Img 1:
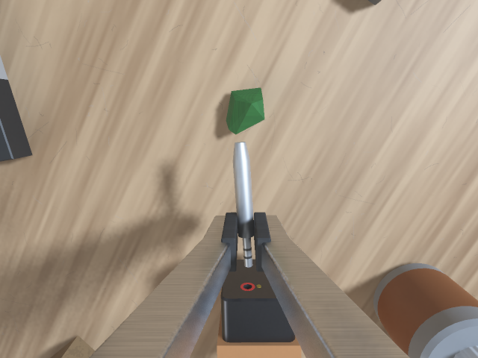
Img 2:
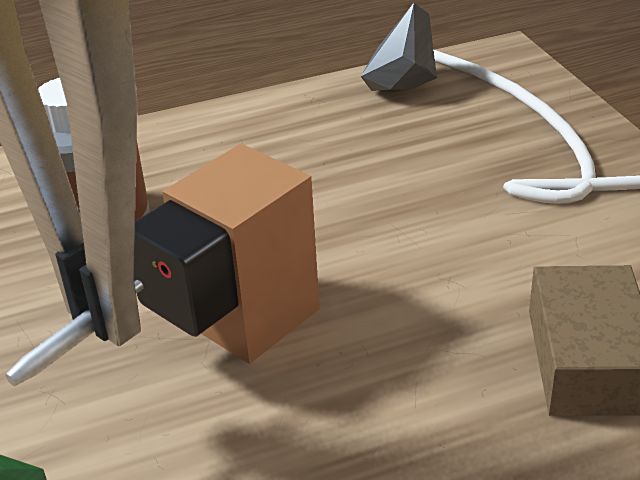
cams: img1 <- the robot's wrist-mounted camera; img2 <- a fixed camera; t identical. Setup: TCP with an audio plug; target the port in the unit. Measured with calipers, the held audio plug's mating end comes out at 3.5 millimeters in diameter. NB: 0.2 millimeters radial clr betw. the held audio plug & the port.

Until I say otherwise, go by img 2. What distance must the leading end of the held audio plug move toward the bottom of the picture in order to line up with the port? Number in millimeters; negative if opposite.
0.6
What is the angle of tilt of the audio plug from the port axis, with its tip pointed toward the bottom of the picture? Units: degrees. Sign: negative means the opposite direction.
-2
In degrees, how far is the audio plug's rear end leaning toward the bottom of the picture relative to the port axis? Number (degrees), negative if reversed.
2
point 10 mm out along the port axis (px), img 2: [141, 285]
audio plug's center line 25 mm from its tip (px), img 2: [81, 327]
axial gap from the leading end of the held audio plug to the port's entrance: 9.8 mm
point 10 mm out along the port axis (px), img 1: [247, 265]
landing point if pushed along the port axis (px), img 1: [248, 287]
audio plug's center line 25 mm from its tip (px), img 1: [244, 209]
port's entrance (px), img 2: [164, 269]
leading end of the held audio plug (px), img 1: [248, 266]
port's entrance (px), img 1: [247, 286]
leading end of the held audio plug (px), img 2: [140, 283]
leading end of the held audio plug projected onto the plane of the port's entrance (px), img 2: [163, 268]
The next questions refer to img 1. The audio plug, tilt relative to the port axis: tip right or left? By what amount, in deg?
3 degrees right
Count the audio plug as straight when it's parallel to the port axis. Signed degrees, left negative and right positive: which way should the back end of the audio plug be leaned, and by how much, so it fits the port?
+3°
